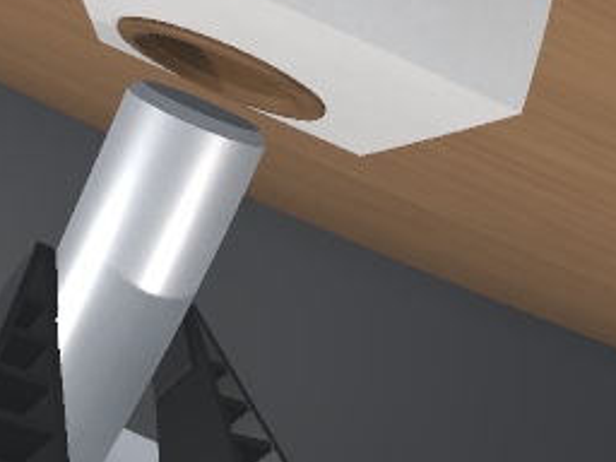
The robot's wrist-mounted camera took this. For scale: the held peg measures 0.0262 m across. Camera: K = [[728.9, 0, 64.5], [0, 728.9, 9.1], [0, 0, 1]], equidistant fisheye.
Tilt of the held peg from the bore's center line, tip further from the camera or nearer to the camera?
nearer

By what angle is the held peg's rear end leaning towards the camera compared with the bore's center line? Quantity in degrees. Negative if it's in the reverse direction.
-14

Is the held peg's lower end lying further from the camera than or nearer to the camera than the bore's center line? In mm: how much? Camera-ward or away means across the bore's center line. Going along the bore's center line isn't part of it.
Unclear from this view: probably between 4.0 mm nearer and 7.0 mm further. A closer look or another angle would help.

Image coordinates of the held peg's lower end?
(201, 105)

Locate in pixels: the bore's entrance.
(218, 75)

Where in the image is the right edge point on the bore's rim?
(293, 108)

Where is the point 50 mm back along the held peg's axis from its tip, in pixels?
(90, 345)

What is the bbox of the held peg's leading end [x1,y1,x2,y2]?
[142, 80, 259, 131]

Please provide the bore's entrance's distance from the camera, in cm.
12.7 cm

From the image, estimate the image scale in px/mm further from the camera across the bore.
1.1

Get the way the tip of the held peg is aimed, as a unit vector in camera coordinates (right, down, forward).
[0.38, -0.92, -0.06]

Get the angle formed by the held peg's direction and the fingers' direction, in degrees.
72°

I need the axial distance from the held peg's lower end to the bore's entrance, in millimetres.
5.8 mm

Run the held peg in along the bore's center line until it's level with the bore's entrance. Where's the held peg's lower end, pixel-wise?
(215, 75)
